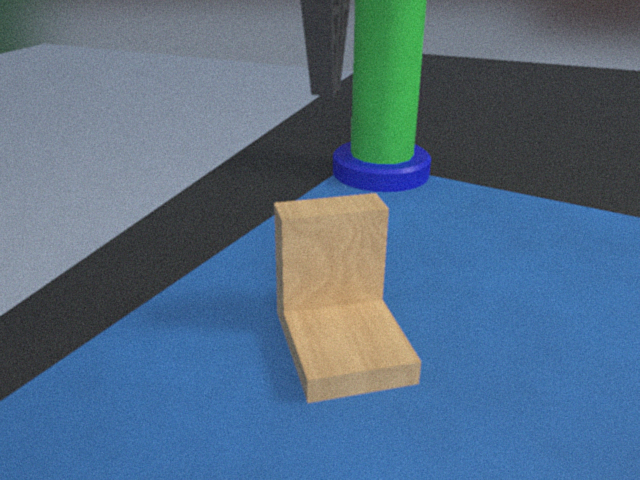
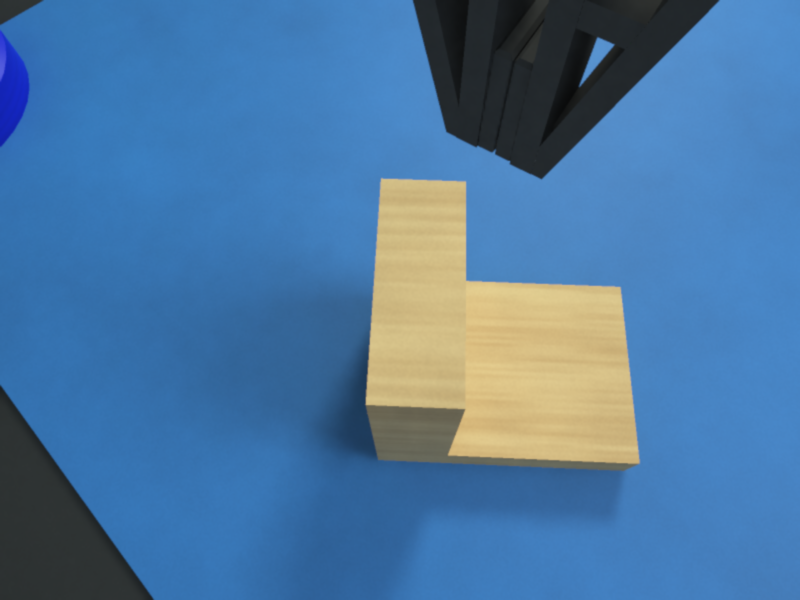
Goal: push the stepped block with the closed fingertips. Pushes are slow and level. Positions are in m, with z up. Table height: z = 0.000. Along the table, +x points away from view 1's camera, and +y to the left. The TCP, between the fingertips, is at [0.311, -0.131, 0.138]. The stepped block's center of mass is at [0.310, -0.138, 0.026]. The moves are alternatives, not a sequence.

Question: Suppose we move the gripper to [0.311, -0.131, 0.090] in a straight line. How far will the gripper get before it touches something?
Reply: All the way

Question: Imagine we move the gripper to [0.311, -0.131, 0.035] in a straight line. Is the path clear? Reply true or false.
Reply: false

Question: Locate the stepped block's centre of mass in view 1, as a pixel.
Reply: [335, 291]

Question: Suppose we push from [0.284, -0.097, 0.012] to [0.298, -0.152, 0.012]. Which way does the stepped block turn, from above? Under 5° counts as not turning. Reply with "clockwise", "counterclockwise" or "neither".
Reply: counterclockwise

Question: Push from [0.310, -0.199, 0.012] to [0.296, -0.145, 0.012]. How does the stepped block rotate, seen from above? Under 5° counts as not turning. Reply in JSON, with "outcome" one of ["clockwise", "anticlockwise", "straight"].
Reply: {"outcome": "clockwise"}

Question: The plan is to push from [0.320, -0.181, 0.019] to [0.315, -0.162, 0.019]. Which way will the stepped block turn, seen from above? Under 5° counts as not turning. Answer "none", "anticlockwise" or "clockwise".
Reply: none

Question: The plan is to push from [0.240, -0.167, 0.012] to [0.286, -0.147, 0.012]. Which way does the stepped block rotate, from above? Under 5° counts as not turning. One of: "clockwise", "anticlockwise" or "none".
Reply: none

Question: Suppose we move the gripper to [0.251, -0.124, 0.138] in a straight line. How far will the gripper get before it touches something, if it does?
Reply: All the way

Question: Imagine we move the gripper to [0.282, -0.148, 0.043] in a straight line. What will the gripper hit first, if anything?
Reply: Nothing
